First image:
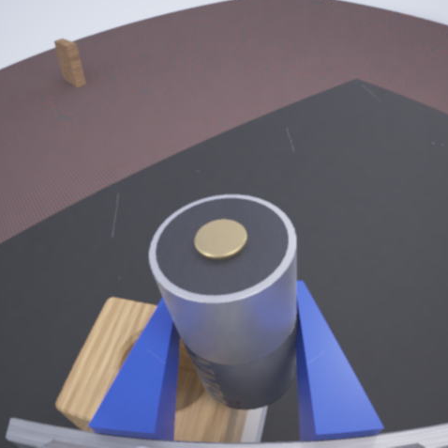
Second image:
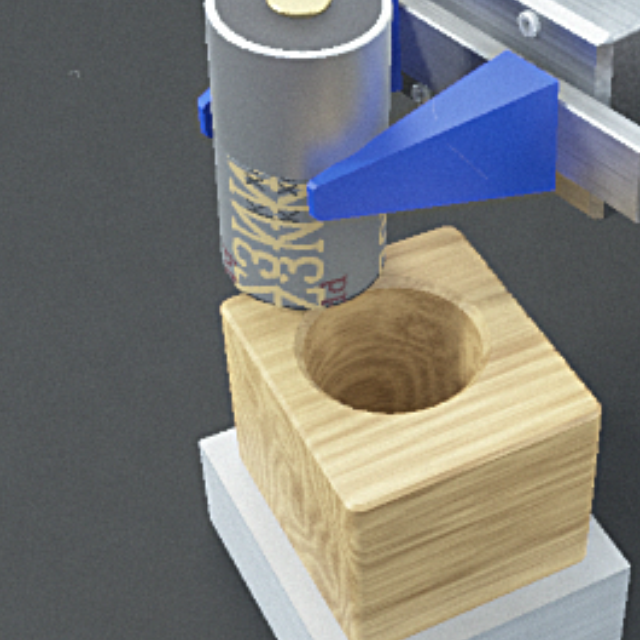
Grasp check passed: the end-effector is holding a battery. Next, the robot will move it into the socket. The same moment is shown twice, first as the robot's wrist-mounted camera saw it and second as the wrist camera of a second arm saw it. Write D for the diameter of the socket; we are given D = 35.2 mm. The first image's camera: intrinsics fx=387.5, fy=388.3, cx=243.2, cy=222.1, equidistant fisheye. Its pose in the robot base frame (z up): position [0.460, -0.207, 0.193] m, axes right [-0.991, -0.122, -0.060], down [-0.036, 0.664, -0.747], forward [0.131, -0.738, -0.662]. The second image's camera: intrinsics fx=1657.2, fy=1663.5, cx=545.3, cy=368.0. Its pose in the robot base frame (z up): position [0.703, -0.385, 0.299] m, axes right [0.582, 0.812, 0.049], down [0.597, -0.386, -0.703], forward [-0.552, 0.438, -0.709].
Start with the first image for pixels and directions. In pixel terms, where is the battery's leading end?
(247, 365)
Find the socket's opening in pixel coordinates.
(163, 366)
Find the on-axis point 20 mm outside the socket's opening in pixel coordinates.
(149, 337)
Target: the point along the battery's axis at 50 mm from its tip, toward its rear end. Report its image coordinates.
(227, 272)
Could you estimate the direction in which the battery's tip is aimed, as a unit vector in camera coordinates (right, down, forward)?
[0.10, 0.73, 0.67]
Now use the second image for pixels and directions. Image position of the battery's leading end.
(304, 254)
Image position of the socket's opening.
(393, 342)
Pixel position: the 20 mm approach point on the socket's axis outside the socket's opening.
(391, 265)
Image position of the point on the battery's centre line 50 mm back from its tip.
(300, 51)
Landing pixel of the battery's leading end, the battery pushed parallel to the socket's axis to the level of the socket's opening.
(304, 261)
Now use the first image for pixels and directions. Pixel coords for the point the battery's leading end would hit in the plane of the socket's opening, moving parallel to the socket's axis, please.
(247, 368)
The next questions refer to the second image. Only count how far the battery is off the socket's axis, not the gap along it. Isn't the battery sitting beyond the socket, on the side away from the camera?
Yes
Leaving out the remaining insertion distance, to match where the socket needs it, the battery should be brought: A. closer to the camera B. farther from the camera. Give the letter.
A
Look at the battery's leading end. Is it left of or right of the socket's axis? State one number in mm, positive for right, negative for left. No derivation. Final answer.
-16.8
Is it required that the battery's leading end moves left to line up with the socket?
no
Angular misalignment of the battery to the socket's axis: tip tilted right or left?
left
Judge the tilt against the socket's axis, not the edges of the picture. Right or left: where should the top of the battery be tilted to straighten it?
left
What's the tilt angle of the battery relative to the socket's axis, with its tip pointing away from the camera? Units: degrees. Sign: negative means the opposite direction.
1.4
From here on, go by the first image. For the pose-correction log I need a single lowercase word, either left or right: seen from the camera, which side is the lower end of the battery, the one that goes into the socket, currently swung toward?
right
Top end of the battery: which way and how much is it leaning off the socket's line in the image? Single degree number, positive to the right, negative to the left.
-2.6°
